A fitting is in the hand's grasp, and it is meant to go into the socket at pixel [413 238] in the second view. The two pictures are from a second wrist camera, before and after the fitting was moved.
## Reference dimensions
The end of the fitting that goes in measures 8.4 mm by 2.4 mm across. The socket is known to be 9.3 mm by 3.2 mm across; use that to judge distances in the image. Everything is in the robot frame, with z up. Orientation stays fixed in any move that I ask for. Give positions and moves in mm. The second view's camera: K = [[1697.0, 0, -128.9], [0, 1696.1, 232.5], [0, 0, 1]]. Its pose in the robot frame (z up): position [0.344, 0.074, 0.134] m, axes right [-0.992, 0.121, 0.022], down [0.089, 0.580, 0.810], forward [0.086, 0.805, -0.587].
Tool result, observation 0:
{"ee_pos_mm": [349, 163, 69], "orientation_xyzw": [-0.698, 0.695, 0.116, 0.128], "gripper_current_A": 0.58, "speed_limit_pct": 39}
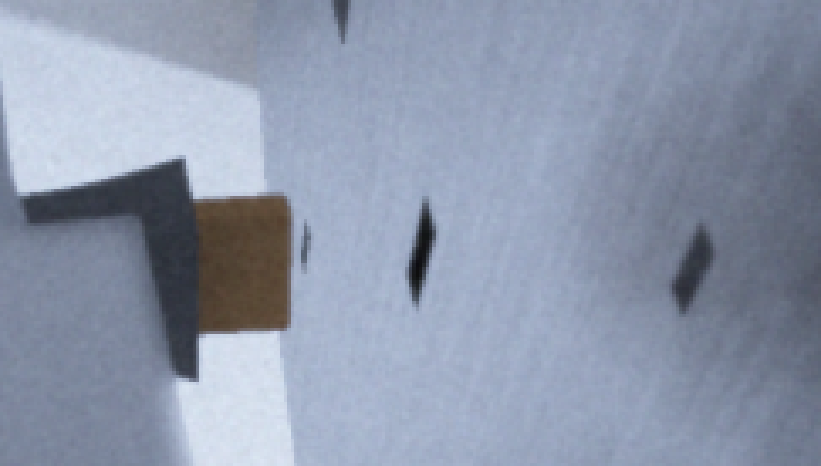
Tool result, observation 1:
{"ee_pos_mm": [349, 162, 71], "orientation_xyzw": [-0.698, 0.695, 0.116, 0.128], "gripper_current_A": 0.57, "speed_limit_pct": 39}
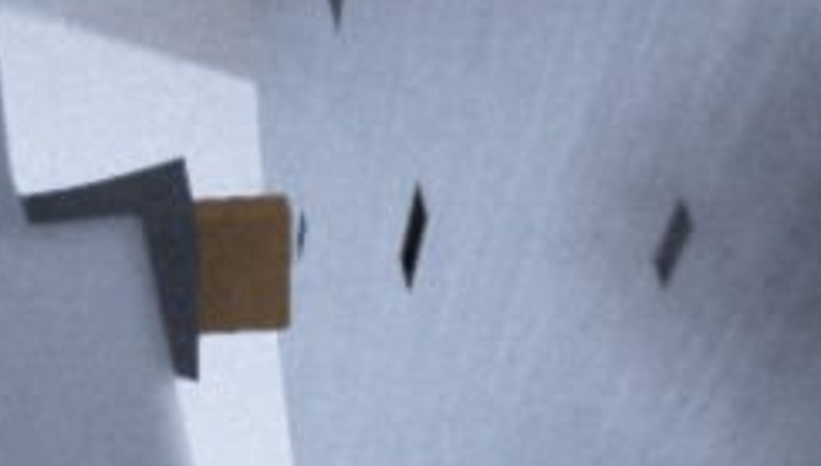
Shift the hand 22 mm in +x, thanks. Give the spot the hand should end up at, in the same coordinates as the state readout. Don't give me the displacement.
[371, 162, 71]
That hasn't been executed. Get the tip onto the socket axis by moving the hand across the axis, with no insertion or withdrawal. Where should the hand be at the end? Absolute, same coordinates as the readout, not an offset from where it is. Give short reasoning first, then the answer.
Now at [349, 162, 71]
Move by [0, 9, -7]
x: 349 + 0 = 349
y: 162 + 9 = 171
z: 71 - 7 = 64
=> [349, 171, 64]
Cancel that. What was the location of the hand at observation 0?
[349, 163, 69]
